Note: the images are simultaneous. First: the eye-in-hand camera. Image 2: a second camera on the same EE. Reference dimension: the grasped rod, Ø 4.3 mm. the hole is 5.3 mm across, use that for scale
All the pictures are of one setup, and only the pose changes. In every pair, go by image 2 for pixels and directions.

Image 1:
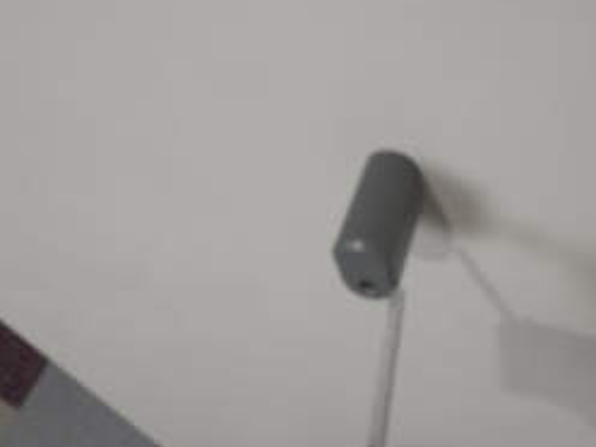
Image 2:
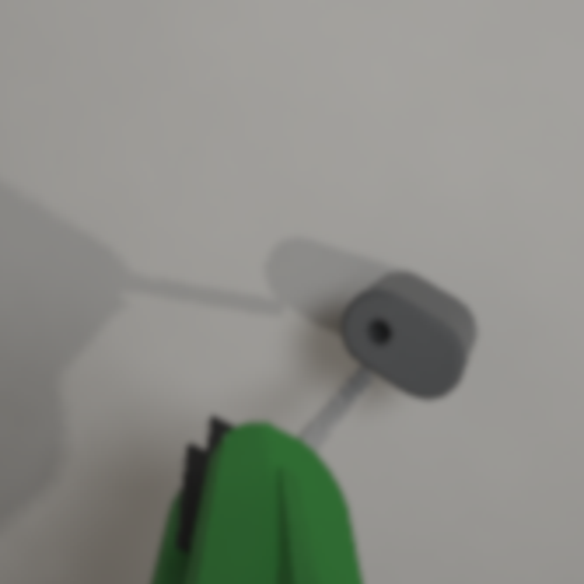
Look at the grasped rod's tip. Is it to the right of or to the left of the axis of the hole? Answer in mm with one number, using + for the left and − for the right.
+3.0

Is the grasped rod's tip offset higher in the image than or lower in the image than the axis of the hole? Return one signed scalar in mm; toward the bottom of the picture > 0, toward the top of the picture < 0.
+9.2

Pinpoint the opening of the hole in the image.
(378,332)

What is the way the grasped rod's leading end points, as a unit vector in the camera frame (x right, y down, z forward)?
[0.40, 0.01, 0.92]

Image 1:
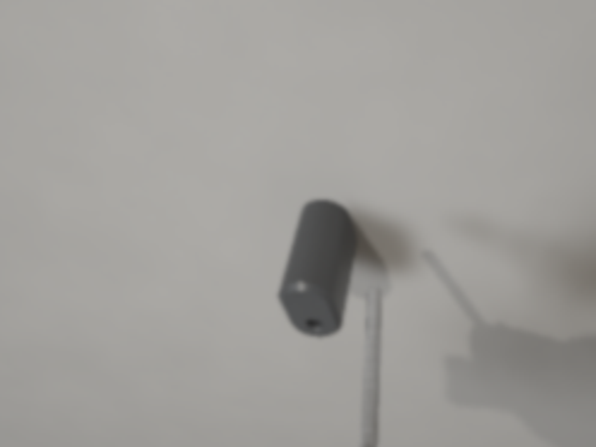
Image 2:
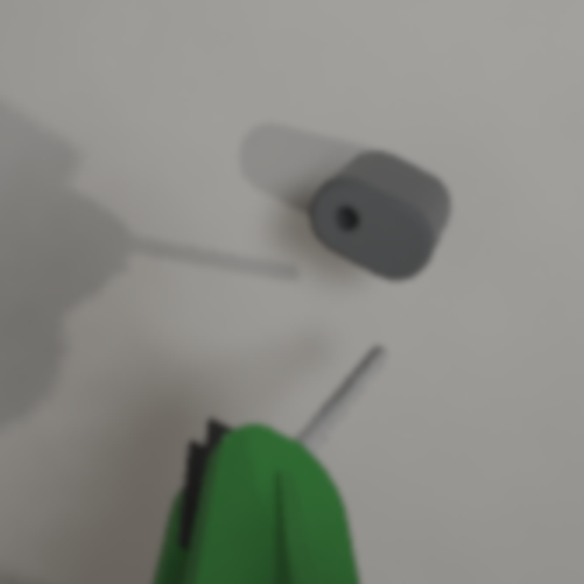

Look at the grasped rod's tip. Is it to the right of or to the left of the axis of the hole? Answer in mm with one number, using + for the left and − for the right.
-7.7

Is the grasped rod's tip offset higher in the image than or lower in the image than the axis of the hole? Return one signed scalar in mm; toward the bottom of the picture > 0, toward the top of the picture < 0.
+28.0

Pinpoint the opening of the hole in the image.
(345,219)

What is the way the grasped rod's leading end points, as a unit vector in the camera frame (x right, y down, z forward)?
[0.45, -0.09, 0.89]

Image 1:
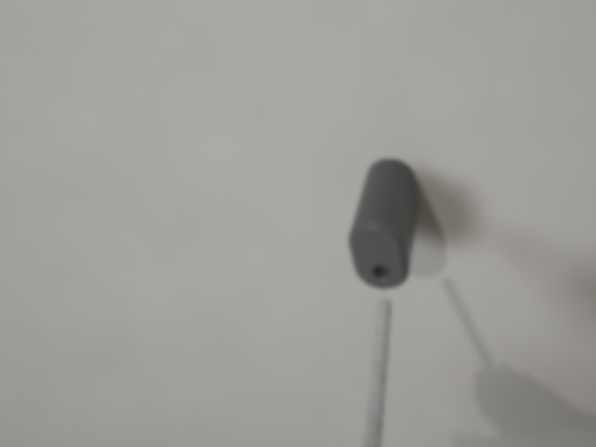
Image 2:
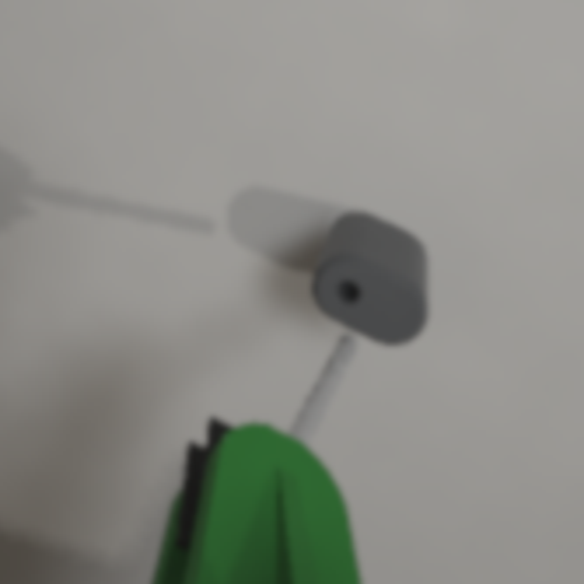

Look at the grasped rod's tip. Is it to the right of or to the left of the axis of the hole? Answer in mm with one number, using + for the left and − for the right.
-2.6

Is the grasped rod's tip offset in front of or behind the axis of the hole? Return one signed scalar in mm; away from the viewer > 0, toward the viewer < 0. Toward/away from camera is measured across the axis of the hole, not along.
+4.5

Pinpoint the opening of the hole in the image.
(347,292)

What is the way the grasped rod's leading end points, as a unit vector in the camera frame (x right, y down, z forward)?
[0.34, -0.12, 0.93]
